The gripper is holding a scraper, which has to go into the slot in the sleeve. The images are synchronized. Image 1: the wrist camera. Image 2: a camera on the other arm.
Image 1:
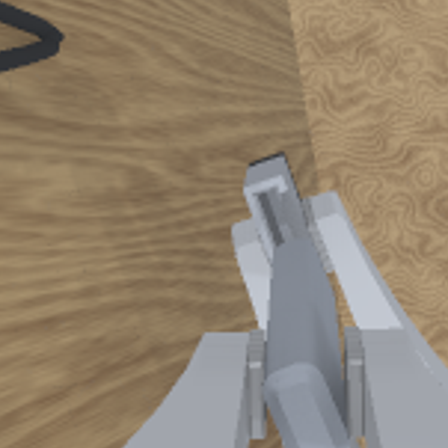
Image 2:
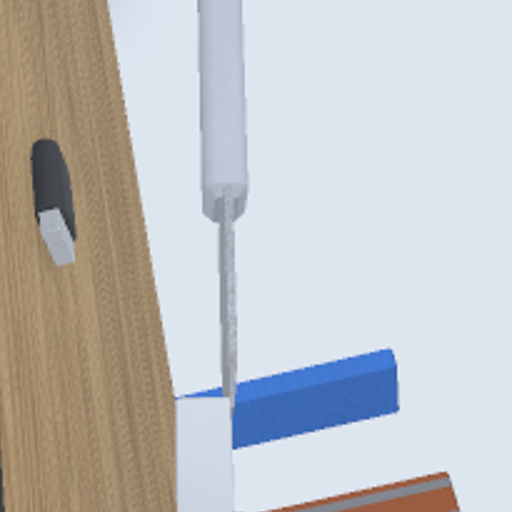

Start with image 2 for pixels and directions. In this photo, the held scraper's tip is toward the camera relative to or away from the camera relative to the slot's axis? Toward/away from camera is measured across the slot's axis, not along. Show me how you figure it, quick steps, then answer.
Image 2: tip at (230, 414), slot at (203, 418)
Image 1: tip at (302, 227), slot at (284, 241)
Let g be the gap along the axis, d the offset away from image 2's camera, and s the offset to the right in image 2
s ≈ 4.8 mm
In image 2 it looks 0.7 mm out along the axis: 0.97 g - 0.26 d = 0.7
In image 1 it looks -3.2 mm out along the axis: 0.23 g - 0.91 d - 0.35 s = -3.2
Solving: g = 1.3 mm, d = 2.0 mm
So: Away

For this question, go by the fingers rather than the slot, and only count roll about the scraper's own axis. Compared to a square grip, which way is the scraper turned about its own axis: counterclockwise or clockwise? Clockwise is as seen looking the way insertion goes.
Counterclockwise

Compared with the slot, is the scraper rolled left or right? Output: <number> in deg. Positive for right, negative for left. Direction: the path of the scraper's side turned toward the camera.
+3

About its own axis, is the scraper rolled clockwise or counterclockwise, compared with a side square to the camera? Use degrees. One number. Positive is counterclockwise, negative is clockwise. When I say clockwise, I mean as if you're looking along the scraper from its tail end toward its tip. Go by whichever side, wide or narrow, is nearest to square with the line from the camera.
+4

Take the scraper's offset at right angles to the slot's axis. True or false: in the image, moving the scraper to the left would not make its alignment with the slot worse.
True
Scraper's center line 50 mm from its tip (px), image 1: (303, 289)
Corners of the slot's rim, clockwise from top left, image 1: (257, 195), (275, 189), (310, 287), (293, 293)
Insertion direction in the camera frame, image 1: [0.00, -0.22, 0.98]
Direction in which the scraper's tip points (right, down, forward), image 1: [0.00, -0.22, 0.98]
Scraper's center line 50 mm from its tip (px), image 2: (223, 163)
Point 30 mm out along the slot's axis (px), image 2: (200, 262)
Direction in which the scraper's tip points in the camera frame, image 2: [0.03, 0.96, -0.28]
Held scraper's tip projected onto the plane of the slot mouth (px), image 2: (230, 421)
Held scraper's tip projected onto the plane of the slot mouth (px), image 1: (302, 226)

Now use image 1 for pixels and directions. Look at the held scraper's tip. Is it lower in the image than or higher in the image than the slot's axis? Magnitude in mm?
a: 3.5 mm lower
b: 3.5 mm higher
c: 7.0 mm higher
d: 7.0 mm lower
b

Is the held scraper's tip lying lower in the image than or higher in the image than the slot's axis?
Higher
